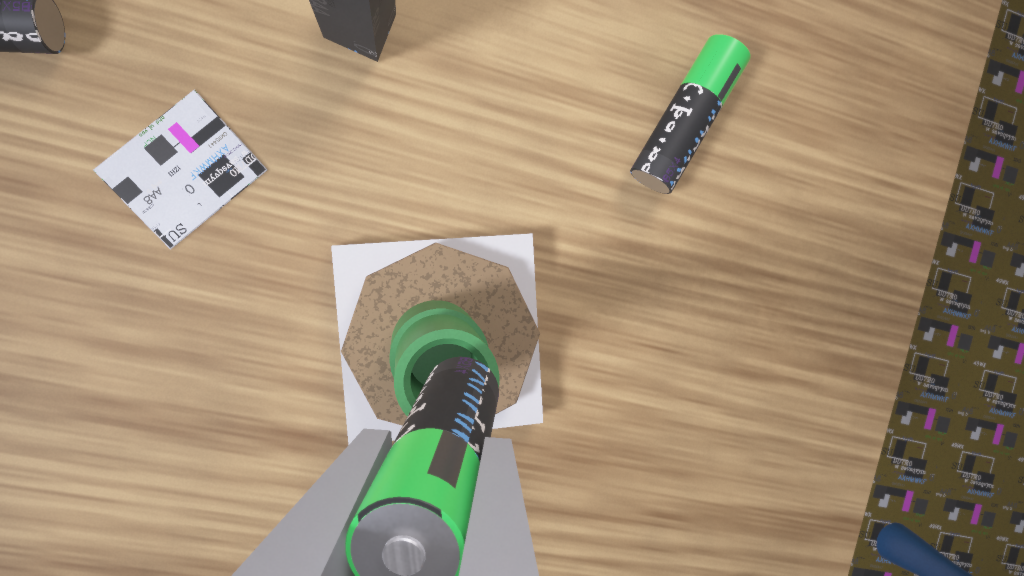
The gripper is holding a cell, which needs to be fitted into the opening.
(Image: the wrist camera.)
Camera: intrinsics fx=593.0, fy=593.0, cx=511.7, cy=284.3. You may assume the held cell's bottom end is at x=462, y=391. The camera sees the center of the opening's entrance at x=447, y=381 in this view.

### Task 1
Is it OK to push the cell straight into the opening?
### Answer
No. Tilt the cell's tail end 14° right and 8° toward the top of the picture, pivoting on its leading end. Move the cell 4 mm left and 1 mm toward the top of the picture. Then slide it straight in.
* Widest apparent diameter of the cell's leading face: 73 px
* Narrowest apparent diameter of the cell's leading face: 68 px
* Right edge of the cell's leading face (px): x=499, y=392
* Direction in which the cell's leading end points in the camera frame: [0.06, -0.22, 0.97]
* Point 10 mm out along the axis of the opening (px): x=450, y=389
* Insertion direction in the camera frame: [-0.18, -0.08, 0.98]
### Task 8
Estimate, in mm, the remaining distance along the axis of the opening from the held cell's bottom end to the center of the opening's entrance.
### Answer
Hard to tell from nearly end-on: about 0 to 12 mm. A look from the side would settle it.
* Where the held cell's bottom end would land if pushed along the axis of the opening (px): x=459, y=384
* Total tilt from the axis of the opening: 16°
